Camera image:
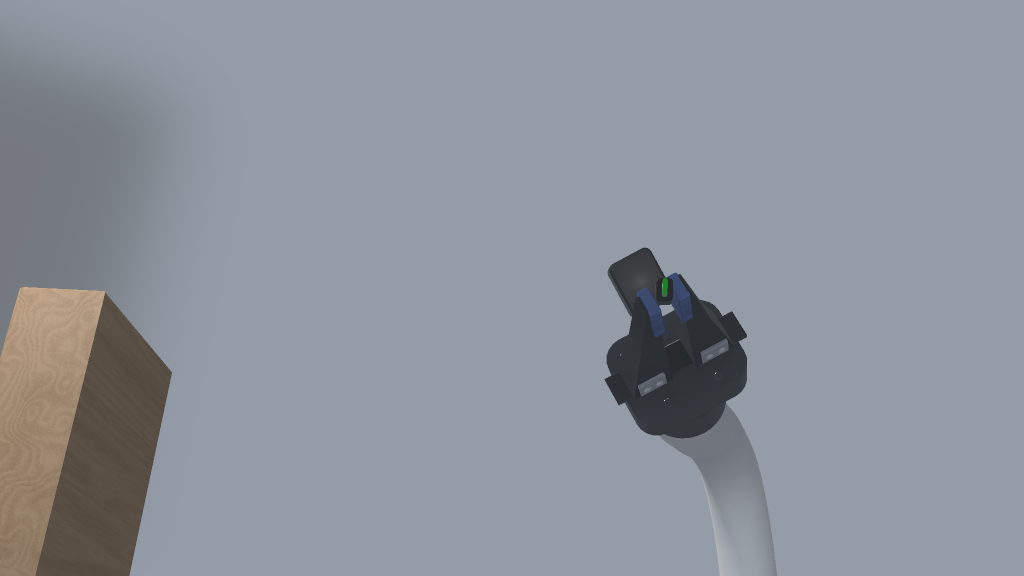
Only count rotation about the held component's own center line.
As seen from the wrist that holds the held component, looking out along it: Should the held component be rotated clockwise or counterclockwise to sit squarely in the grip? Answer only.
Clockwise

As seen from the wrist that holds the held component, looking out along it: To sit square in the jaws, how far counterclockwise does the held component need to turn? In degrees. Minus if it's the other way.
-30
